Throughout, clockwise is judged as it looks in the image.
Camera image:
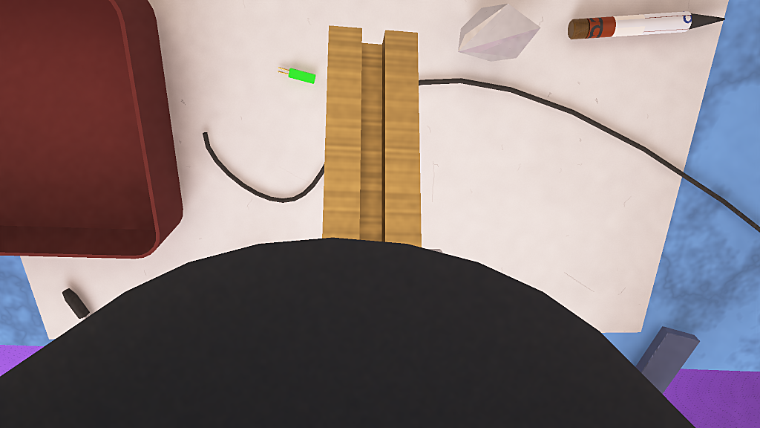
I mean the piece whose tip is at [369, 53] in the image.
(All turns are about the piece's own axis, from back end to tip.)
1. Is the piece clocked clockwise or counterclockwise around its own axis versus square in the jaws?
clockwise
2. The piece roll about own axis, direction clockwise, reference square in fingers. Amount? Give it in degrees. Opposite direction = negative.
+7
